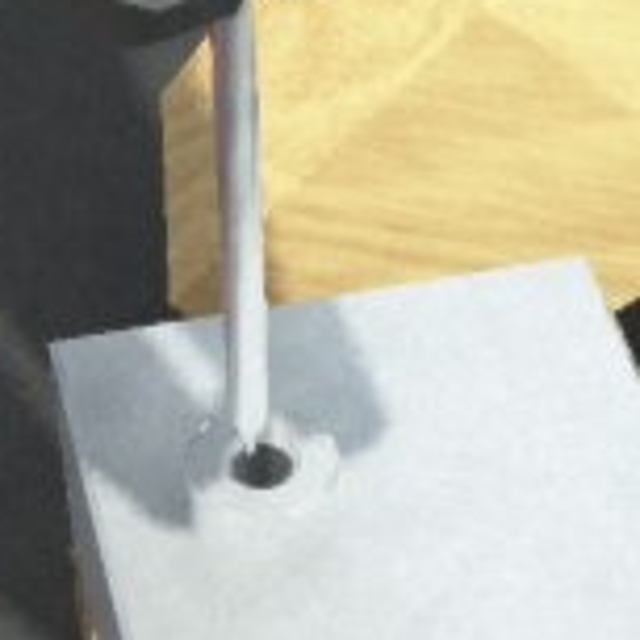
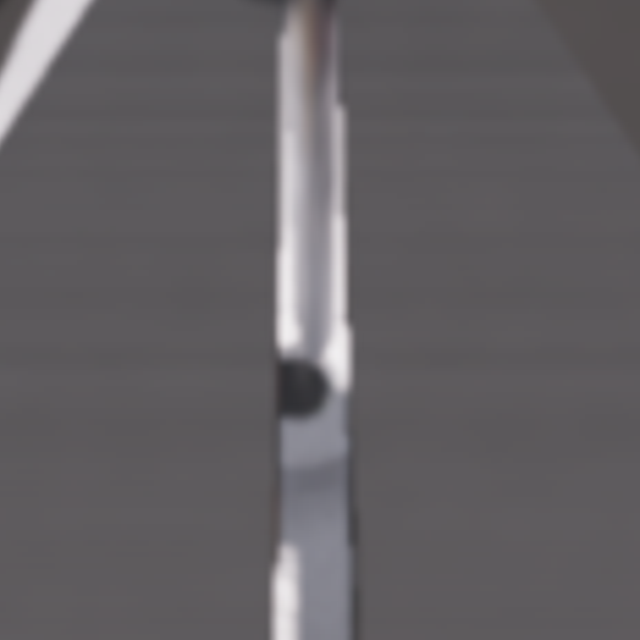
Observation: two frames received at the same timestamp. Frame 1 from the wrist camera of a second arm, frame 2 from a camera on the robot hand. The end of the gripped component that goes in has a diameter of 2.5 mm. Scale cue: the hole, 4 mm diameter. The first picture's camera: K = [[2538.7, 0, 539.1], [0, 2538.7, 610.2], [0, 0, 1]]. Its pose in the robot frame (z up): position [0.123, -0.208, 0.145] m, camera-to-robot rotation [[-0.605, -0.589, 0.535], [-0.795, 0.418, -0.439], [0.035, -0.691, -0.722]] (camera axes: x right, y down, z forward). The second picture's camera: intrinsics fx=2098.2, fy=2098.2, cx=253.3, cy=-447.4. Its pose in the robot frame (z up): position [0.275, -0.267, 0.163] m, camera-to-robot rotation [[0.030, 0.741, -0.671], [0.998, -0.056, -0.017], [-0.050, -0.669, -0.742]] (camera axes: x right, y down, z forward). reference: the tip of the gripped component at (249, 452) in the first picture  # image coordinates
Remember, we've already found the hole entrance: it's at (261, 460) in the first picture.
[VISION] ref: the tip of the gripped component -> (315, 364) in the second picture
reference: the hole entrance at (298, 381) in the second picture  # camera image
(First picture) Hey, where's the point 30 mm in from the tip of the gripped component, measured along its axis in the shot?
(234, 76)

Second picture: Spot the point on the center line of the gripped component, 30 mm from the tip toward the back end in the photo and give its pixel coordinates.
(311, 94)

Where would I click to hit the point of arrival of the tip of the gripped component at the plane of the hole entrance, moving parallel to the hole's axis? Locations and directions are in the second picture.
(315, 376)

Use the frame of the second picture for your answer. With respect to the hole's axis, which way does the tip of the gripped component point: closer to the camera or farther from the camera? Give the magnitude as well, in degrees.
0.0°

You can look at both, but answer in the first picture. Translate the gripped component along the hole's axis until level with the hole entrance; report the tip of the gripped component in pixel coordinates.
(250, 469)

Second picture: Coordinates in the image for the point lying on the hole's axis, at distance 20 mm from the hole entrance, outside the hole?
(295, 215)

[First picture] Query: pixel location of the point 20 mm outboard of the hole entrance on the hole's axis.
(252, 227)

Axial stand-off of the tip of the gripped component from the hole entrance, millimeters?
1.6 mm

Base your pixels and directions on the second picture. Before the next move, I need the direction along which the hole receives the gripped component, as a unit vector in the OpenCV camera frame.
[0.02, 0.73, 0.69]
